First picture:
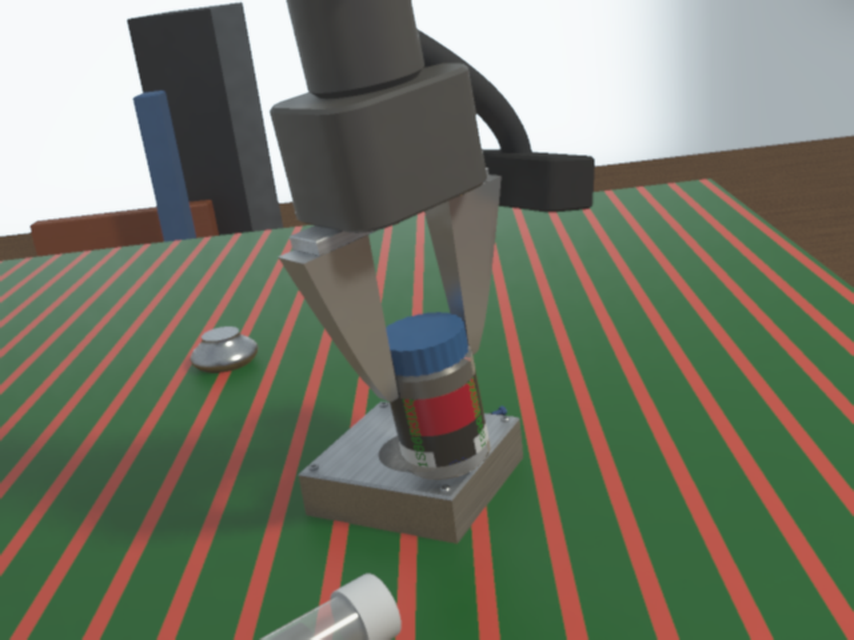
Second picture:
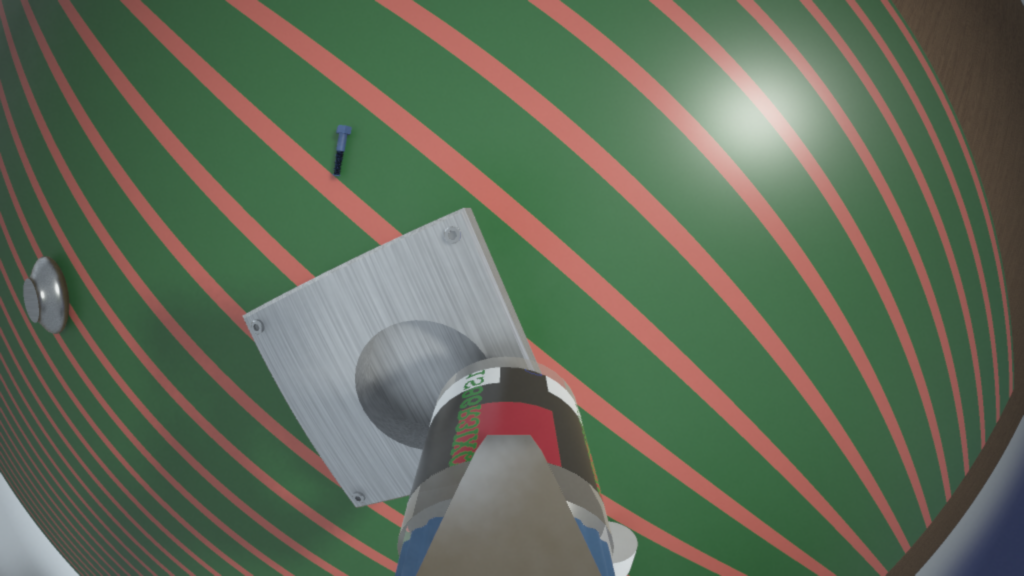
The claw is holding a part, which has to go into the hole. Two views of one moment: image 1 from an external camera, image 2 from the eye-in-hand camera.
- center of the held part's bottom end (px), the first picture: (447, 457)
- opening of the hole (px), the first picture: (423, 449)
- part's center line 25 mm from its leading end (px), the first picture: (437, 409)
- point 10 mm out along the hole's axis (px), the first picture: (420, 431)
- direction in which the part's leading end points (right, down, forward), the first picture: [0.19, 0.90, 0.39]
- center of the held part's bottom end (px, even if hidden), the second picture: (506, 416)
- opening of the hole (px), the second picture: (423, 390)
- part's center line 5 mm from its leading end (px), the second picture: (506, 426)
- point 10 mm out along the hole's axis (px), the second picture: (417, 405)
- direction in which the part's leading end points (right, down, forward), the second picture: [0.00, -0.27, 0.96]
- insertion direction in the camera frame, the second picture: [-0.01, -0.18, 0.98]
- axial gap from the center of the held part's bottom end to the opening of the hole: 6.4 mm
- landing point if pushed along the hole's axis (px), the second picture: (506, 405)
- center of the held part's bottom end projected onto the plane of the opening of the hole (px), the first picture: (449, 469)
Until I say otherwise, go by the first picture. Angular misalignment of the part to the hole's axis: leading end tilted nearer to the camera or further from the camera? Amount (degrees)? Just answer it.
2.5 degrees further
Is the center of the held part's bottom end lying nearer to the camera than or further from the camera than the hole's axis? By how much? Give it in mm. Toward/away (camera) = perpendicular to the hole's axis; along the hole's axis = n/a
22.5 mm nearer
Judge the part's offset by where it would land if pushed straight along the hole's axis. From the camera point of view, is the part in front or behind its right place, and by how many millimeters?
In front, 22.5 mm
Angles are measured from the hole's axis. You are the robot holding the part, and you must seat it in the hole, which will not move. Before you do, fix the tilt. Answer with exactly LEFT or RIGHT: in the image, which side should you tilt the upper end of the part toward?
RIGHT
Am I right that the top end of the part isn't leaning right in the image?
Yes
